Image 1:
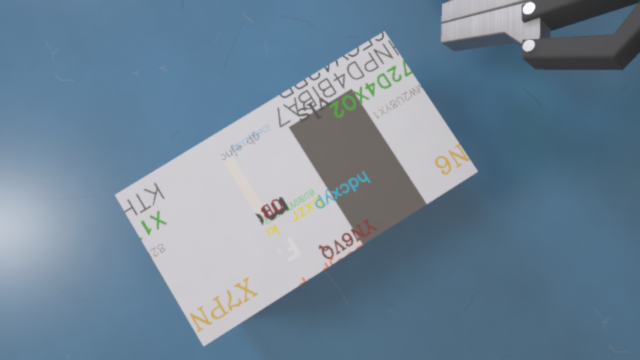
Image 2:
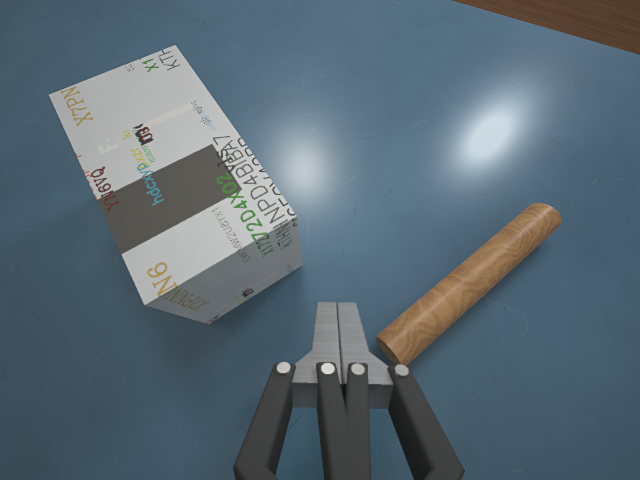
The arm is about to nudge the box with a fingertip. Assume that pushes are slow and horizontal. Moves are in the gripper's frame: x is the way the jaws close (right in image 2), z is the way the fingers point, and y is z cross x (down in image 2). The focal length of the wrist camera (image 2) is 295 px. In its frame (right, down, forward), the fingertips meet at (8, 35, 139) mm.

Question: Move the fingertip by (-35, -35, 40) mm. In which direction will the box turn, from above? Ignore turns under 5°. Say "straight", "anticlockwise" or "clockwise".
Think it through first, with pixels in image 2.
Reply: The push goes from (336, 313) to (271, 211).
In image 2, it goes mostly up.
The center of mass is at (192, 191).
The push's line passes right of the center of mass.
Pushing up, right of the center of mass, turns it counterclockwise.
Answer: anticlockwise
